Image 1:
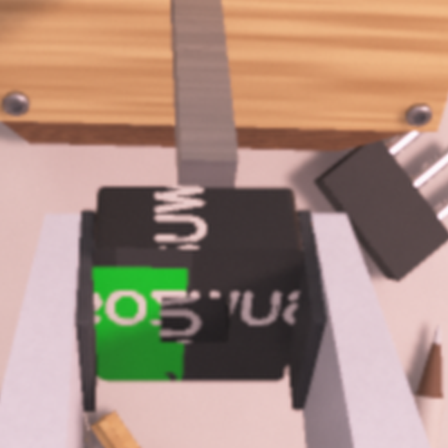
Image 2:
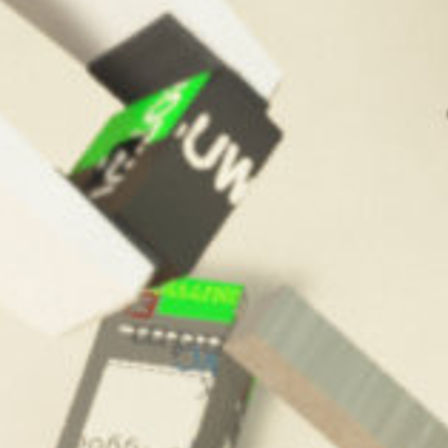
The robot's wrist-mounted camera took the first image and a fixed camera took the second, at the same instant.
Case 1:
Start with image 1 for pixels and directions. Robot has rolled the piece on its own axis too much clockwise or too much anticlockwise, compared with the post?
anticlockwise
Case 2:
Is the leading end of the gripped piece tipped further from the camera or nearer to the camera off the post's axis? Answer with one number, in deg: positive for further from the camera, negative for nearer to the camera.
6
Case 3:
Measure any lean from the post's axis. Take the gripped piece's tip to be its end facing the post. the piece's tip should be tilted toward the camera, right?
yes
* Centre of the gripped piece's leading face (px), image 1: [192, 256]
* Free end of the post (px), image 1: [207, 179]
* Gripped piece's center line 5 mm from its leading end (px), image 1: [194, 289]
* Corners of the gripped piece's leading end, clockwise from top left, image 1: [96, 183], [295, 185], [276, 318], [101, 318]
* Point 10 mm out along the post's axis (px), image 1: [211, 246]
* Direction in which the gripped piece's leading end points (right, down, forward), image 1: [0.01, -0.63, 0.78]
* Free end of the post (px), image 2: [254, 315]
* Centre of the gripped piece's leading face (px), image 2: [180, 225]
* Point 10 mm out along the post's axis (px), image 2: [180, 249]
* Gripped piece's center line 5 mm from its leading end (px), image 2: [146, 190]
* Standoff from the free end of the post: 11.4 mm
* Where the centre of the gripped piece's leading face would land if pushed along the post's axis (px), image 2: [264, 299]
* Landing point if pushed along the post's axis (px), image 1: [189, 180]
